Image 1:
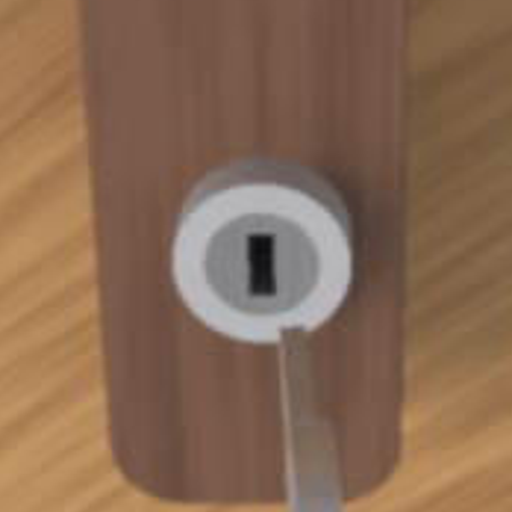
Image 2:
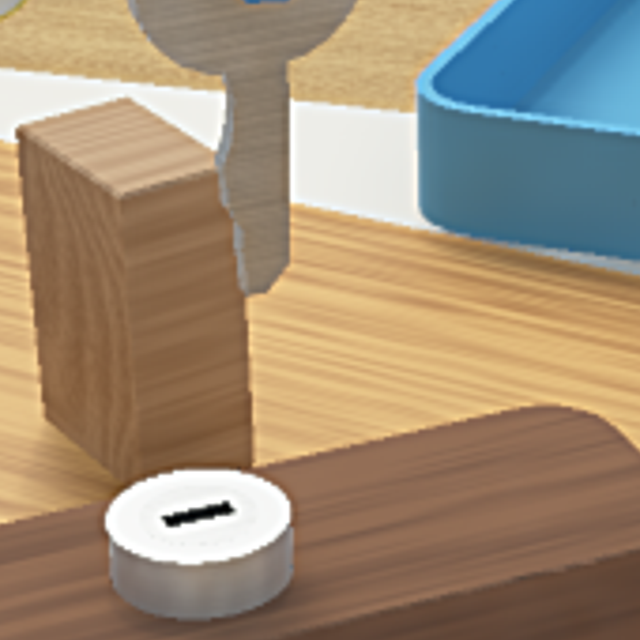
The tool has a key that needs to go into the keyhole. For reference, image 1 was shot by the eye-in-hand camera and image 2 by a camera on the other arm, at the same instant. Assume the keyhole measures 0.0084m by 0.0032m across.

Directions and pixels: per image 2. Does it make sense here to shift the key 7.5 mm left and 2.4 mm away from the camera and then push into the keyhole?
Not yet. Tilt the key's tail end 4.9° away from the camera, pivoting on its leading end. Then make that move, and guide it straight in.
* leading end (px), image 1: (291, 344)
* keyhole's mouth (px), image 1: (261, 265)
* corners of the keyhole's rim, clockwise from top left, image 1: (247, 233), (274, 233), (276, 296), (248, 296)
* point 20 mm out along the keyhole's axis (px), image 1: (252, 353)
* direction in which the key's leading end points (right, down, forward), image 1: [-0.07, -0.47, 0.88]
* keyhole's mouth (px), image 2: (198, 514)
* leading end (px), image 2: (252, 289)
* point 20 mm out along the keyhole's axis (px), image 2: (187, 357)
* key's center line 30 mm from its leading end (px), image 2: (248, 30)
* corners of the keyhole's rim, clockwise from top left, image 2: (159, 516), (228, 500), (237, 513), (168, 529)
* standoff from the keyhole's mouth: 28.9 mm
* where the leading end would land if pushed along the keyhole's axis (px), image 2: (265, 521)
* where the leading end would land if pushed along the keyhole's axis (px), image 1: (300, 216)
